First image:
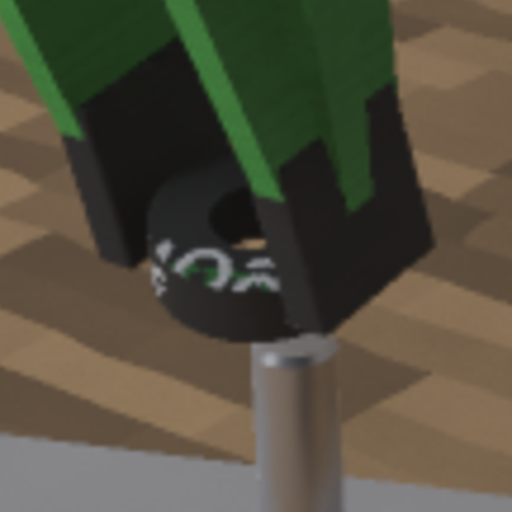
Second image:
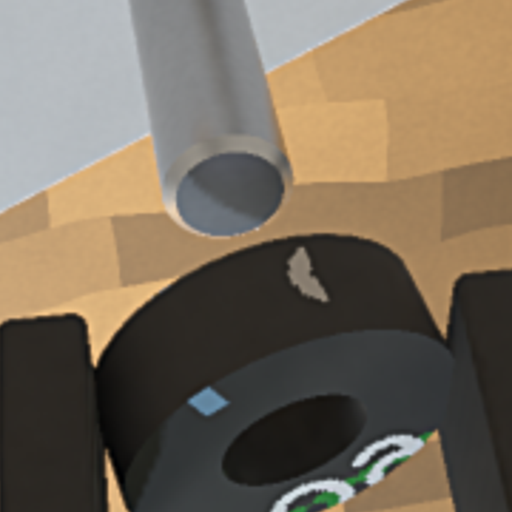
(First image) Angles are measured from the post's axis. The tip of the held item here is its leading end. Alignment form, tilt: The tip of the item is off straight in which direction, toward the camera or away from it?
The tip is off straight by 16° away from the camera.
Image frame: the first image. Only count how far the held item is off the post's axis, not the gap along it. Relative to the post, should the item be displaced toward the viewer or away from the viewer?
Away from the viewer
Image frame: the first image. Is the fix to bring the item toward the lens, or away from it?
Away from the lens, 2.6 mm.
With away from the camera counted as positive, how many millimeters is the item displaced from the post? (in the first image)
-2.6 mm
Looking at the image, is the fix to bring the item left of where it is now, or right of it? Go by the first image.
The fix is to bring it right.
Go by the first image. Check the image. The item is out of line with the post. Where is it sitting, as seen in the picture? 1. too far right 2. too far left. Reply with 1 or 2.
2
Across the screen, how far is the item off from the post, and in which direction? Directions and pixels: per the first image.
2.8 mm to the left
